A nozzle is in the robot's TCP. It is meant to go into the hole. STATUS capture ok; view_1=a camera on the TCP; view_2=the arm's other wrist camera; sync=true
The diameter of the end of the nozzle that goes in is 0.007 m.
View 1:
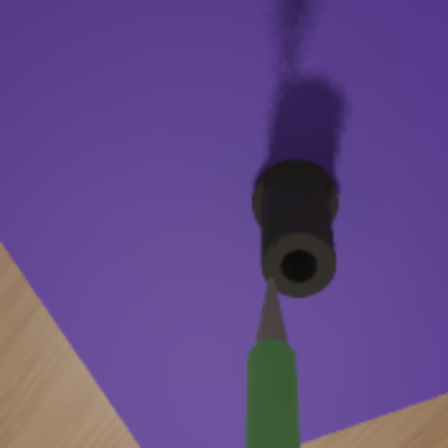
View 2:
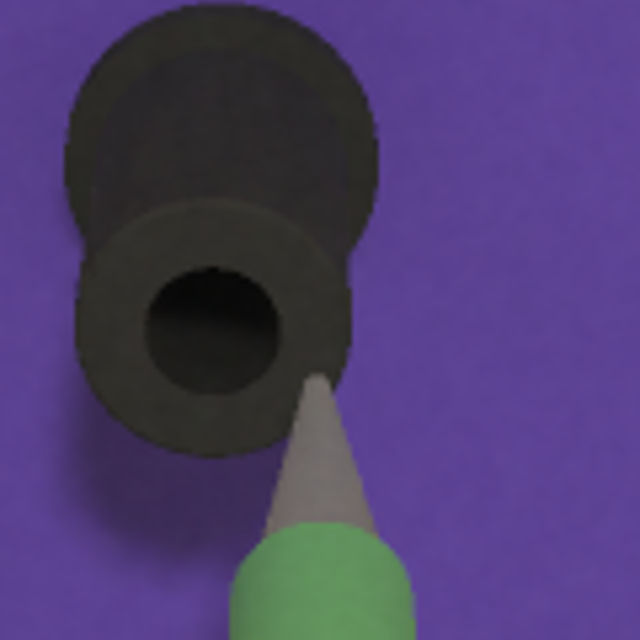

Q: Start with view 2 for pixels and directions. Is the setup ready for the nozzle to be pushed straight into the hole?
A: No. Shift the nozzle 6 mm left. Then guide it straight in.
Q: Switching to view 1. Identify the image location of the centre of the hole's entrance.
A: [299, 266]
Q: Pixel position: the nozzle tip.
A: [271, 280]
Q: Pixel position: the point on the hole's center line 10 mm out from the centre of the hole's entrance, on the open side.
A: [300, 291]
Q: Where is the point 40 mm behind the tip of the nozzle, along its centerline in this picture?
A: [272, 401]
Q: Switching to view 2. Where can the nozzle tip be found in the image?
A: [317, 387]
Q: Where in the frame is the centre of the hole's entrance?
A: [212, 332]
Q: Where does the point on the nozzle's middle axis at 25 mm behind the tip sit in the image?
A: [321, 580]
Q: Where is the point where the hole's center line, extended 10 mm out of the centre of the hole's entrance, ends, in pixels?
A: [209, 400]
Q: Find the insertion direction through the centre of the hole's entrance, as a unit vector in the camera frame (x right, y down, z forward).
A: [-0.02, -0.42, 0.91]
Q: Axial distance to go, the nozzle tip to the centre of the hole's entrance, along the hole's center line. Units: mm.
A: 7 mm
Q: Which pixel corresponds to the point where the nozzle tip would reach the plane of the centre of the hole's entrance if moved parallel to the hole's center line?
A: [316, 341]
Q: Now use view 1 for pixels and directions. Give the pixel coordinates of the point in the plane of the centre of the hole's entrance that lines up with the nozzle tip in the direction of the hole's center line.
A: [270, 263]
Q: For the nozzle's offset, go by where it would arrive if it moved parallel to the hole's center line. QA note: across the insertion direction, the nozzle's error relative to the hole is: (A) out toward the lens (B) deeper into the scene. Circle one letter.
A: A
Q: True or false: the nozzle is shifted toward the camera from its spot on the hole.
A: True
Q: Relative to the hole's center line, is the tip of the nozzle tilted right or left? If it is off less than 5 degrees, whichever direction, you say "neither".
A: neither
